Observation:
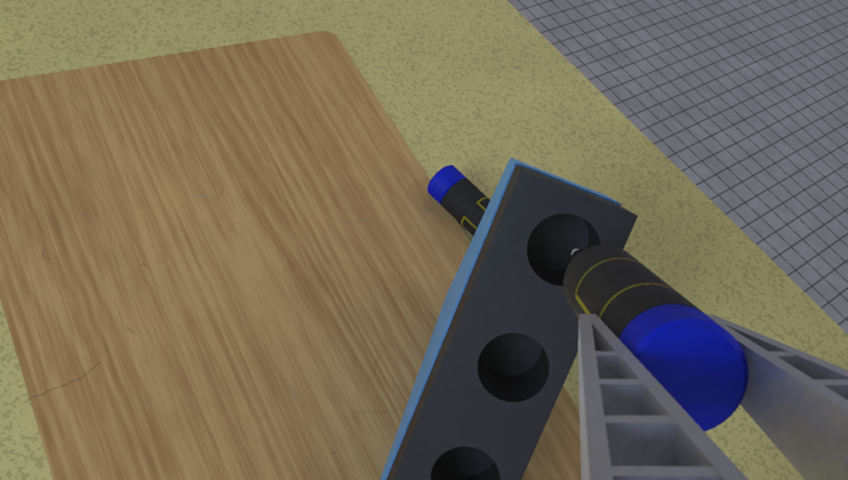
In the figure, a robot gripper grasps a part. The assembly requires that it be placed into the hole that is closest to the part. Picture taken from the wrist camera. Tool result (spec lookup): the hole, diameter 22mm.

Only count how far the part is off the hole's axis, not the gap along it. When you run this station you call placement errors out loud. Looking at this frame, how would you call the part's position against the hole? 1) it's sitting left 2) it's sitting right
2

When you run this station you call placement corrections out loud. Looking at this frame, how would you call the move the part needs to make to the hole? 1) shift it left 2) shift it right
1

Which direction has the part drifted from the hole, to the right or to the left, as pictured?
It has drifted to the right.

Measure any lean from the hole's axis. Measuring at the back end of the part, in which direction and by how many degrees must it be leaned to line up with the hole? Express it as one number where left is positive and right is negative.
+2°
